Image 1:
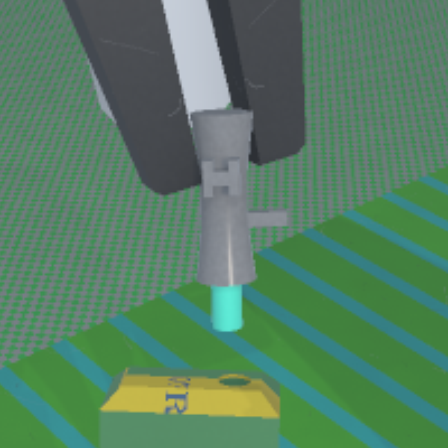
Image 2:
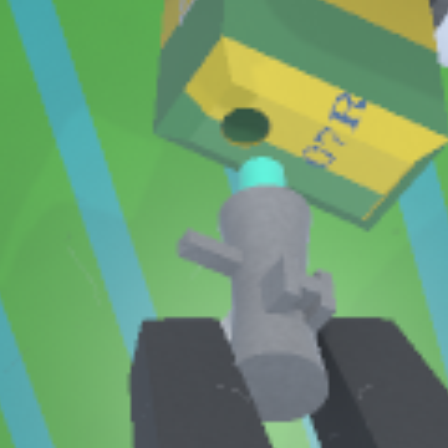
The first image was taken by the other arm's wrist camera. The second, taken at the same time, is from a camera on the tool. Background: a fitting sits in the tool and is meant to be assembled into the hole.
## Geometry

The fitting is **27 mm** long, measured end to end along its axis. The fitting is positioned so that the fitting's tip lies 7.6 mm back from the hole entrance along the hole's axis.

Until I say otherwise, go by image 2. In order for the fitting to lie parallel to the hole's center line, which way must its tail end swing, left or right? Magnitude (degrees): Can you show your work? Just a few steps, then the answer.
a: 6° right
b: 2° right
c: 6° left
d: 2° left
Tip at (261, 173)
20 mm back along its center line: (271, 328)
If it were straight, that would be at (260, 323)
The difference has a component of 11.0 px right
At about 13.43 px/mm, that's 11.0 / 13.43 = 0.8 mm
Its tail end leans asin(0.8 / 20) = 2° that way, so its tip points left
Final answer: d
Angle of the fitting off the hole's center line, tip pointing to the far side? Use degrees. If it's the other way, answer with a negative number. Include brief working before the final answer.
If it were straight, the fitting would be seen about 36° from end-on
It's seen about 38° from end-on
Its tail end leans 38 - 36 = 2° to the far side, so its tip points to the near side
Final answer: -2
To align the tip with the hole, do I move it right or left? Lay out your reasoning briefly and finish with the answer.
Tip at (261, 173), hole at (245, 127)
Gap along the axis ≈ 7.6 mm
Pushed straight in, it lands at (261, 125)
Its miss has a component of 15.6 px right
Scale that way ≈ 11.52 px/mm
Offset = 15.6 / 11.52 = 1.4 mm
Final answer: Left
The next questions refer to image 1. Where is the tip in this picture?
(227, 327)
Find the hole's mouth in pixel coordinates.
(234, 380)
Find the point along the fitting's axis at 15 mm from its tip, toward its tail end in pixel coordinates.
(224, 209)
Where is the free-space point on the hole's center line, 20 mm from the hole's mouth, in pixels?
(238, 229)
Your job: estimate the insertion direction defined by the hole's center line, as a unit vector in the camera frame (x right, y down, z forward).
[0.00, 0.93, 0.36]
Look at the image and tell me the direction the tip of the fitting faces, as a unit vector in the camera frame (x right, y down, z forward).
[0.05, 0.93, 0.36]
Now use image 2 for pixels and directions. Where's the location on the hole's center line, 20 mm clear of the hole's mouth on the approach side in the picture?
(243, 264)
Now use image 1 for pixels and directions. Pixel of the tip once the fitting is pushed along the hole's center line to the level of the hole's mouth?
(226, 382)
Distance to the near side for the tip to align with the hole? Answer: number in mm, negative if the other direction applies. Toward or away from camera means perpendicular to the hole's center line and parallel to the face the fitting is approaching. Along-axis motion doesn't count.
-0.9
